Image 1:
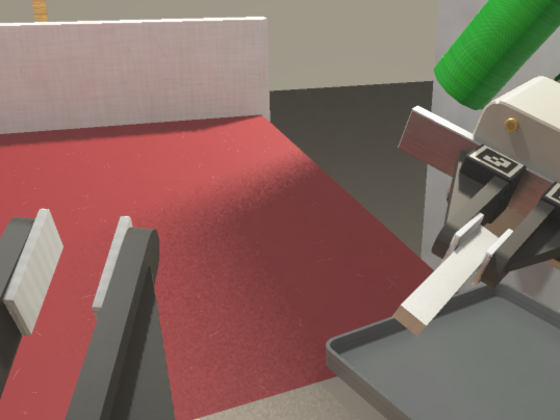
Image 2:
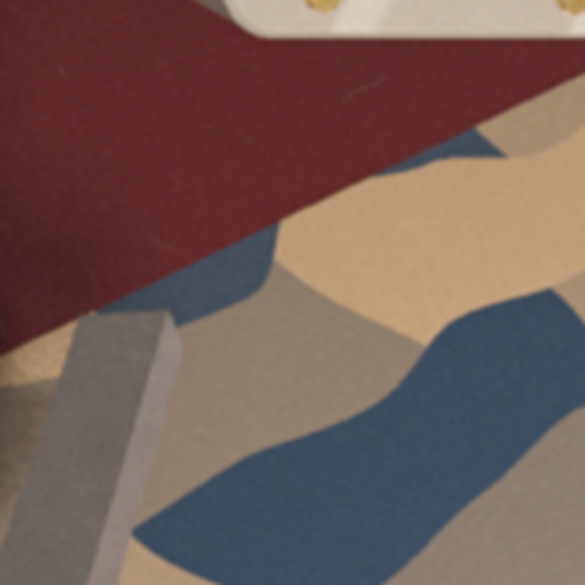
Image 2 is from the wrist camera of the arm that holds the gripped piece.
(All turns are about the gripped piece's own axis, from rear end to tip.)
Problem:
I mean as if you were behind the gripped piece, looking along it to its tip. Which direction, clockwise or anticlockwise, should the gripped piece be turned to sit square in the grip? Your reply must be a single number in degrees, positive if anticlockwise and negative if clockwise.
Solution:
-10

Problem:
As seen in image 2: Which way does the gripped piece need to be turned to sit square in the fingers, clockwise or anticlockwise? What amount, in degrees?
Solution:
10 degrees clockwise
